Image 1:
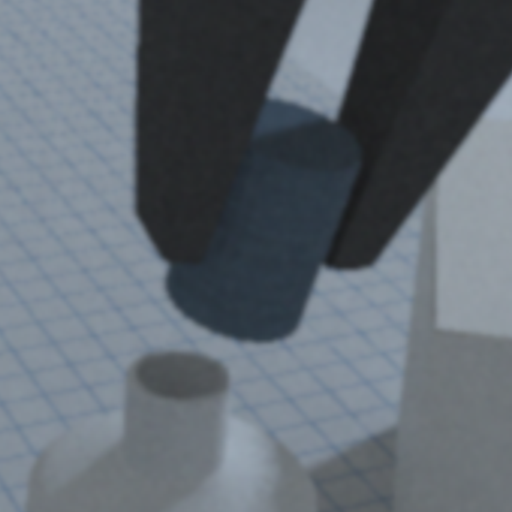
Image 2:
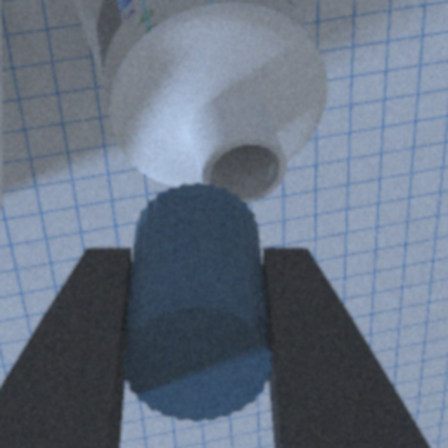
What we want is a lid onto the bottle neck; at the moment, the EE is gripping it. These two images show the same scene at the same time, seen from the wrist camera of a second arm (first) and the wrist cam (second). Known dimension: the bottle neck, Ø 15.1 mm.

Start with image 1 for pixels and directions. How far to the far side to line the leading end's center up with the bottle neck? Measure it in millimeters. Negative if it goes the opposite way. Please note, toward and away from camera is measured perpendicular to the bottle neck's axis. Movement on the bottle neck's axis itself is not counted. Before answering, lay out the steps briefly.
Image 1: leading end at (232, 300), bottle neck at (179, 375)
Image 2: leading end at (197, 234), bottle neck at (245, 172)
Let g be the gap along the axis, d the offset away from image 1's camera, and s the offset to the right in image 1
s ≈ 6.8 mm
In image 1 it looks 11.0 mm out along the axis: 0.85 g + 0.52 d - 0.01 s = 11.0
In image 2 it looks -10.9 mm across the axis (right is positive): -0.65 d - 0.76 s = -10.9
Solving: g = 7.6 mm, d = 8.8 mm
Answer: -8.8
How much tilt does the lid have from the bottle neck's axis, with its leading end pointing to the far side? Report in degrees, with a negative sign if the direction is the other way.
3
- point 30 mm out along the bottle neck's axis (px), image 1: (191, 183)
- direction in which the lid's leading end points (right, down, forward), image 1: [-0.28, 0.86, 0.43]
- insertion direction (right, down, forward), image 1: [-0.06, 0.92, 0.39]
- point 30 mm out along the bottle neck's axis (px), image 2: (293, 311)
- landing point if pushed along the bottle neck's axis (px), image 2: (188, 203)
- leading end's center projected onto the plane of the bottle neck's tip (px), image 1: (228, 346)
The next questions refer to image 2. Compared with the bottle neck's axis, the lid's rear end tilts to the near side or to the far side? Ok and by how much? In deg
near side, 10°
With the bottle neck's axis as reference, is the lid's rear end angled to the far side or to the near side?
near side
